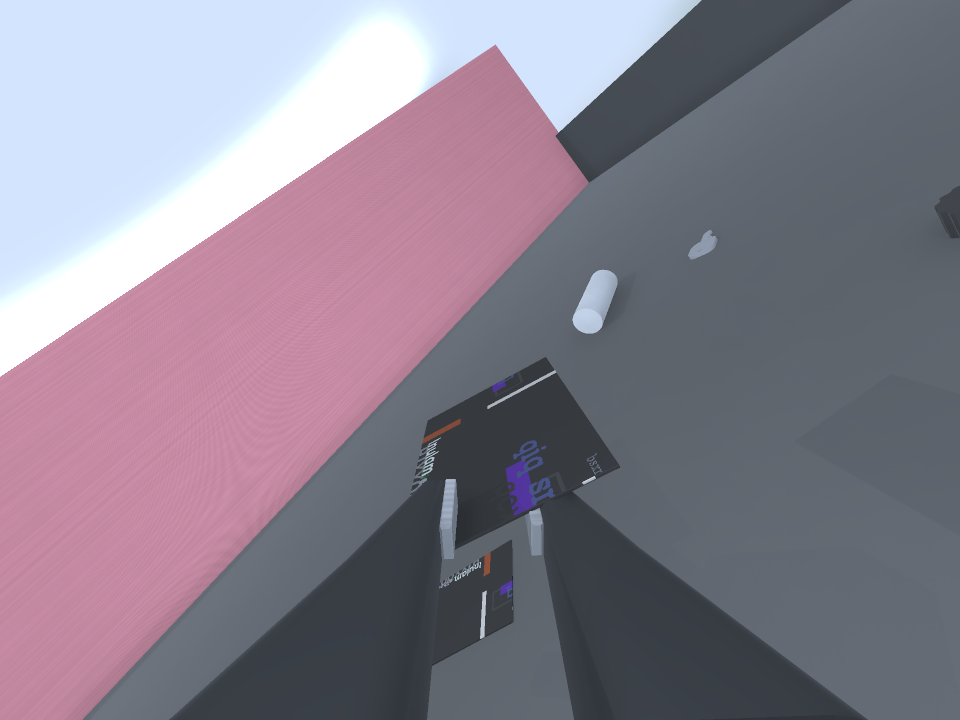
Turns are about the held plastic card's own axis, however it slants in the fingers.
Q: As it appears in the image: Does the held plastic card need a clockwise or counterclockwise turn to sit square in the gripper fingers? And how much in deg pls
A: clockwise, 27°
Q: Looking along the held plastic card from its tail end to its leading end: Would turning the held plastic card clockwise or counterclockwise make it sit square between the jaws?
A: clockwise
